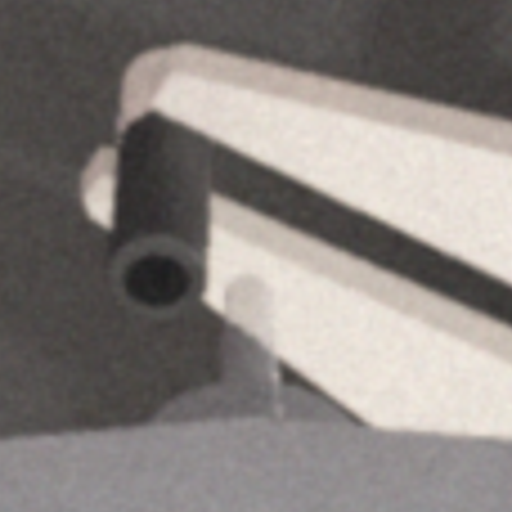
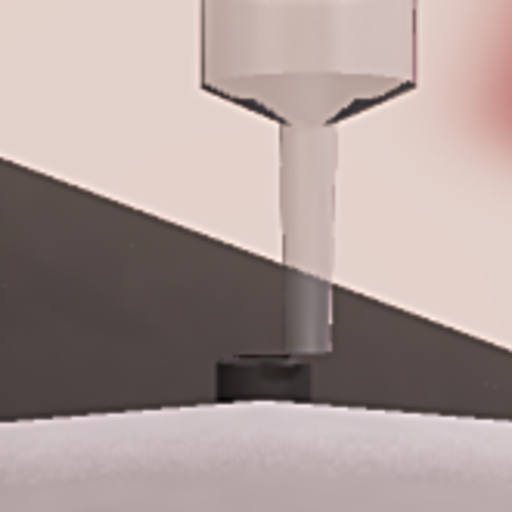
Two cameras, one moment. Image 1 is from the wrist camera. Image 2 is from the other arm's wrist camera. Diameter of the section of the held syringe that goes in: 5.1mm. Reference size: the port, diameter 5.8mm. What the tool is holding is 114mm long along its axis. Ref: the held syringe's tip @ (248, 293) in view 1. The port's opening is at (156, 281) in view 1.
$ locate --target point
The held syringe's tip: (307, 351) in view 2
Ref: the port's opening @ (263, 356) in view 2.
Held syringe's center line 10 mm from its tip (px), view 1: (249, 366)
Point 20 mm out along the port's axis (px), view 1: (147, 434)
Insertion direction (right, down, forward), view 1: [-0.01, -0.64, 0.77]
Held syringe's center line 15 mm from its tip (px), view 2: (308, 181)
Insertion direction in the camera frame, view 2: [0.00, 1.00, 0.09]
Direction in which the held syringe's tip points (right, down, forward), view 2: [0.00, 1.00, 0.09]
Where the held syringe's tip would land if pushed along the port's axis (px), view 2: (307, 363)
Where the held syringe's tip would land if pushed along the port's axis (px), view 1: (248, 285)
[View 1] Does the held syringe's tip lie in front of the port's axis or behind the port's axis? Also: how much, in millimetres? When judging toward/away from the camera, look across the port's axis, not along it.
0.2 mm behind
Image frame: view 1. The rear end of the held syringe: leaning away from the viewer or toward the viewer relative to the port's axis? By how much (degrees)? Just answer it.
0°
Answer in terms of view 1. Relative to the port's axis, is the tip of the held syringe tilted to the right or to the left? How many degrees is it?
0°
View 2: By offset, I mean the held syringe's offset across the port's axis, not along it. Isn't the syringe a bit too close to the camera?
Yes
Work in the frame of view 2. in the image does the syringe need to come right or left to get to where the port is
left
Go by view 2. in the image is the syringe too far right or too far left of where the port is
too far right
